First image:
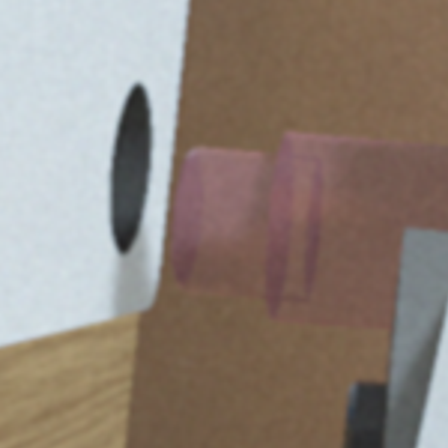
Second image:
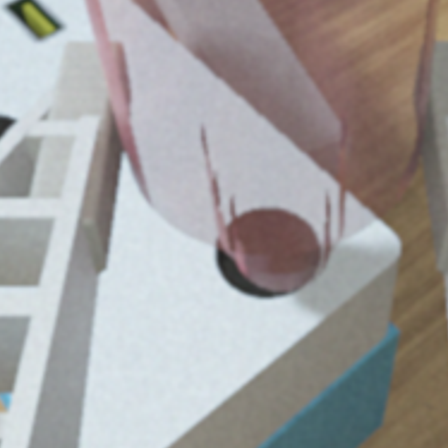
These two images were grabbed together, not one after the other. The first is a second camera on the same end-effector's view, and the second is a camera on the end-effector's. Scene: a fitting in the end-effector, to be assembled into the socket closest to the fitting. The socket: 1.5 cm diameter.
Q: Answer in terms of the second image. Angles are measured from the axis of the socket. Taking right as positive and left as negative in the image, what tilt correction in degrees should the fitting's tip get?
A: -2°
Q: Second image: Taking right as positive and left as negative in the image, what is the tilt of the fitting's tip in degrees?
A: 2°
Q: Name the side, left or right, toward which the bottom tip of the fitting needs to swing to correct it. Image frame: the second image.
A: left
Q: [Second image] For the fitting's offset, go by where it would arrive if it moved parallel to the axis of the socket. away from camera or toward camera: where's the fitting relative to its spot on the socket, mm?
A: toward camera, 3.5 mm
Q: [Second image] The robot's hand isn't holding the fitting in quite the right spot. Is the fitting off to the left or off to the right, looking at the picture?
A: It's off to the right.
